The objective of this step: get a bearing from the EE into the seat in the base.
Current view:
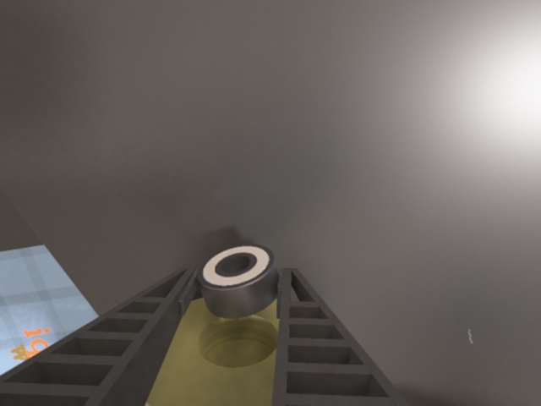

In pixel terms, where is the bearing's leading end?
(243, 291)

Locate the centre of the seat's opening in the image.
(238, 338)

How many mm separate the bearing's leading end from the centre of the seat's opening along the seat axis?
12.9 mm

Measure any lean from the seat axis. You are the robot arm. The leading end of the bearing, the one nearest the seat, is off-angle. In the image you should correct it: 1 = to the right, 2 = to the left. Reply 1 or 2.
2

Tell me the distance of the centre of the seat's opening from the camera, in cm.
11.9 cm

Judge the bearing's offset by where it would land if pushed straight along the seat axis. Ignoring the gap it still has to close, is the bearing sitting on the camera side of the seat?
No

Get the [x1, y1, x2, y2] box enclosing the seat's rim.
[197, 314, 278, 367]

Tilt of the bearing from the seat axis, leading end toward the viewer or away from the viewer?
Away

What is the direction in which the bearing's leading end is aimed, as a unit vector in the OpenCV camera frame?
[0.17, 0.90, 0.40]

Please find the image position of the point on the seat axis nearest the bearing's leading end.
(237, 301)

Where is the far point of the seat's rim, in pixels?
(238, 314)
